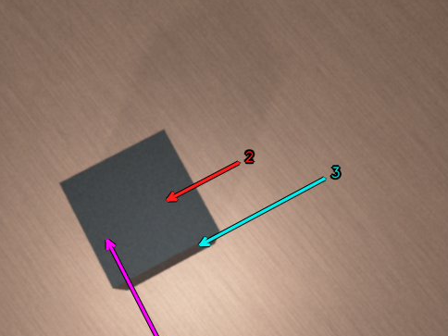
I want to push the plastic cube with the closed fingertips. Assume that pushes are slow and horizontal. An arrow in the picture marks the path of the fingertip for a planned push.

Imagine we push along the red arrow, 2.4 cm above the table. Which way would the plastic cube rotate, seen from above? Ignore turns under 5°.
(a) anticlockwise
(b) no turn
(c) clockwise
b
